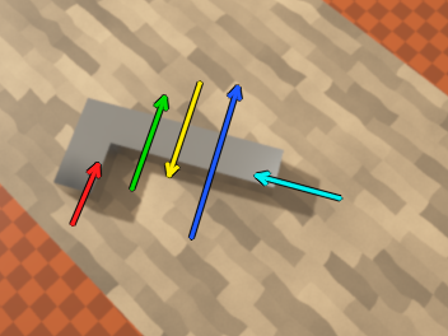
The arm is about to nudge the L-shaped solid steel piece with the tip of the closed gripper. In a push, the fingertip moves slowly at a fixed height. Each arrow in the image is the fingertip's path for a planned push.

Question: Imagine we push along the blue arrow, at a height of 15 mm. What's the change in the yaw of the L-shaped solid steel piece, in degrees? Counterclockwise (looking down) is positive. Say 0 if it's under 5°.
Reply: 47
